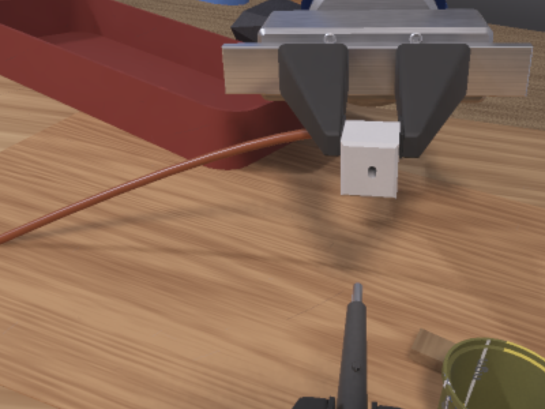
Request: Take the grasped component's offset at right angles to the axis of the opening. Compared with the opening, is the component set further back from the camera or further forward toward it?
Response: Further back

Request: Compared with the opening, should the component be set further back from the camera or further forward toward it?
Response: Further forward

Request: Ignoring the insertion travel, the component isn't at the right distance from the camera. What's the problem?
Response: It's too far from the camera.

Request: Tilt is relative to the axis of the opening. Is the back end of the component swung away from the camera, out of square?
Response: Yes

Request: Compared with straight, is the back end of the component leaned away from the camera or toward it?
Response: Away from the camera

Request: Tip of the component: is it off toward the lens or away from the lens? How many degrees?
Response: Toward the lens, 8°

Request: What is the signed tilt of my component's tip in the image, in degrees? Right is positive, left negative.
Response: -3°

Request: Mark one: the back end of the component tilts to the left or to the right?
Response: right

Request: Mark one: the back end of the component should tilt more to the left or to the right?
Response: left
